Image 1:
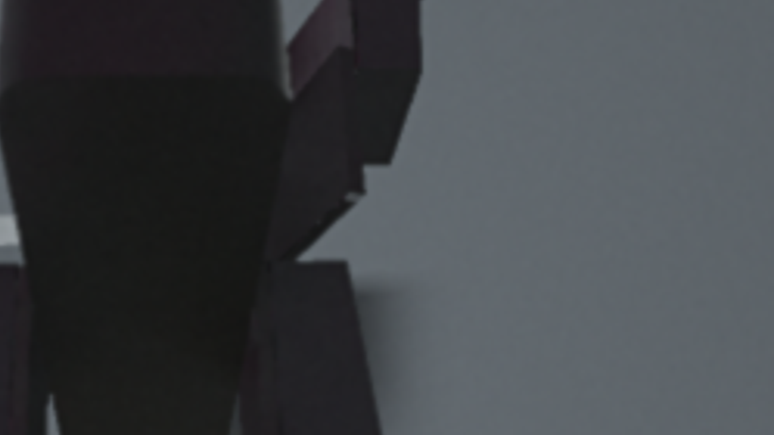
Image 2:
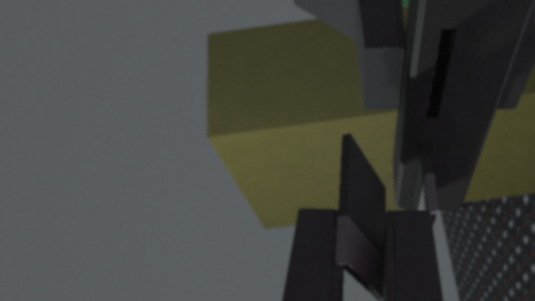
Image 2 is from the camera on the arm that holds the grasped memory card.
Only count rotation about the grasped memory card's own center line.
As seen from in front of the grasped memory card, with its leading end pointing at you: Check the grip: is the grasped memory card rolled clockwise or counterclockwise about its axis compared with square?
Clockwise

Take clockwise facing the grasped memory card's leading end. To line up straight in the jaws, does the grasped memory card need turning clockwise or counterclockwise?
Counterclockwise
